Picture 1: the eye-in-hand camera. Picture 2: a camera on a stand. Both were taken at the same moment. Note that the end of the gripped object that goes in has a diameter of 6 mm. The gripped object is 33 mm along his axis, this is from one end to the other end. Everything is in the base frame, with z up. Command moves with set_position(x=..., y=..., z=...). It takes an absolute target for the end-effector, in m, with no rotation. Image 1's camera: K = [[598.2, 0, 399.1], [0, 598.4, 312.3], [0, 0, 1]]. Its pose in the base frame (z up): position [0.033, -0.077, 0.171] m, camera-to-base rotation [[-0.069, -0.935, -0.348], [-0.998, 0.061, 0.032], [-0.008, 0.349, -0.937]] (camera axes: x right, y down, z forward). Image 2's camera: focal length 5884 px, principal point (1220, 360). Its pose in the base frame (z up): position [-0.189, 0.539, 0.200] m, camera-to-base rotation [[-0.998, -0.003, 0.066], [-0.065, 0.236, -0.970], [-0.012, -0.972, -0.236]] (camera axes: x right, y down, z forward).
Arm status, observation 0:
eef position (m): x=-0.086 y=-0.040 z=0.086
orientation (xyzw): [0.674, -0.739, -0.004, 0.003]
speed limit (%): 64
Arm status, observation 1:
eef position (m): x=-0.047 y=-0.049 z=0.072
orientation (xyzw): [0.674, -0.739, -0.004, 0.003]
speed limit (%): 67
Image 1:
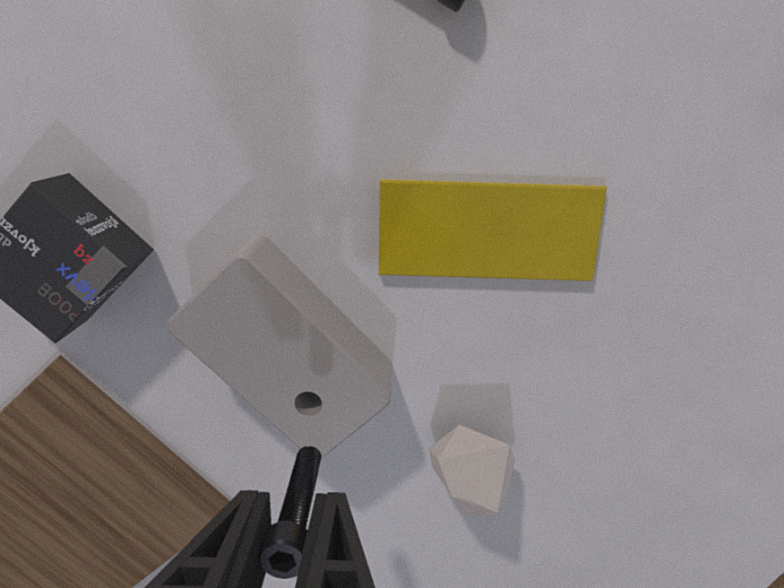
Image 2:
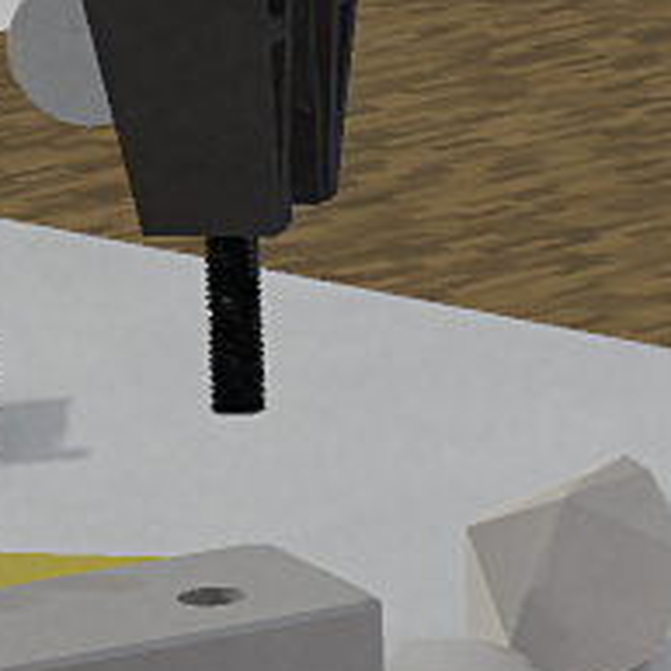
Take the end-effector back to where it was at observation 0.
set_position(x=-0.086, y=-0.040, z=0.086)
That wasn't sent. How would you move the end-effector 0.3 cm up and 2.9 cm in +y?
set_position(x=-0.047, y=-0.020, z=0.075)
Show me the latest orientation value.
[0.674, -0.739, -0.004, 0.003]
